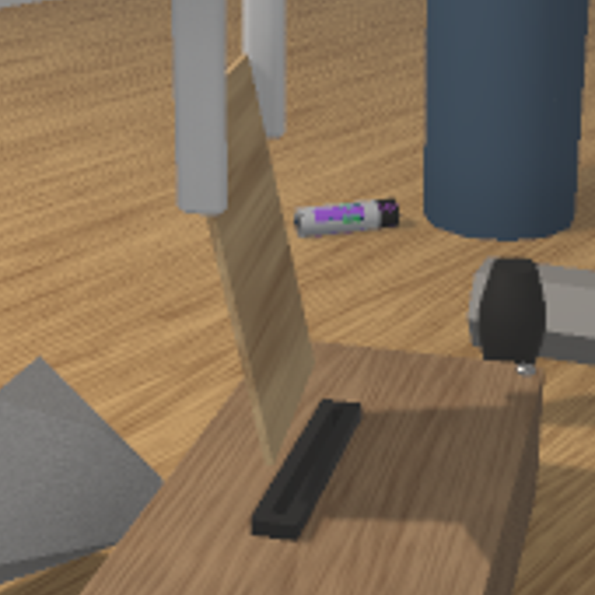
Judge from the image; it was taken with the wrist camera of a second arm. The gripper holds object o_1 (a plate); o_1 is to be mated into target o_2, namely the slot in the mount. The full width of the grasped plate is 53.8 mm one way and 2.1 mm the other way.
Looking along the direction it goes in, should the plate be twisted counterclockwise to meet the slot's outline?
No.
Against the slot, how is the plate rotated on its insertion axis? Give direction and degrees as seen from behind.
Anticlockwise 5°
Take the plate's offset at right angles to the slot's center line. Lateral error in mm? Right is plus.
-4.5 mm
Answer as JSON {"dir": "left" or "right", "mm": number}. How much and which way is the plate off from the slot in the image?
{"dir": "left", "mm": 4.5}
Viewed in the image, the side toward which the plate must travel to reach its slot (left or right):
Right
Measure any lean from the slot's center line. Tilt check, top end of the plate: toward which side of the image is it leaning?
Left
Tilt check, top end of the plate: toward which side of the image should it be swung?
Right
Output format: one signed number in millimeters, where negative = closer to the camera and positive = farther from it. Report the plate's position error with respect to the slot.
5.3
